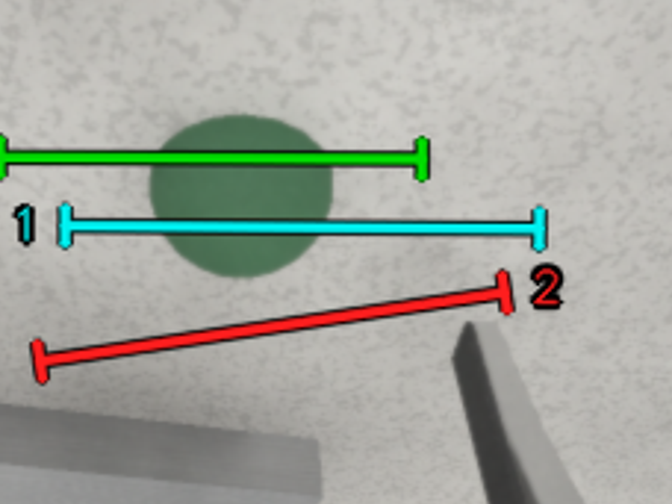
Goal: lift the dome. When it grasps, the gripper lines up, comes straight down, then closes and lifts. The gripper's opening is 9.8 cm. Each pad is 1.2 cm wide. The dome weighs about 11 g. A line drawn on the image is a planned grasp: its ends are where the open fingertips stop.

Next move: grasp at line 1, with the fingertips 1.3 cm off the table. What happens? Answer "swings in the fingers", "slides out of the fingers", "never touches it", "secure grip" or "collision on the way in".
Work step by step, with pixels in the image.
Open fingertips: [65, 225] and [539, 228]
Way in: clear.
The fingers overlap it by 0.7 cm from their tips.
They meet a corner or a slope.
That's too steep for friction to hold.
Answer: slides out of the fingers
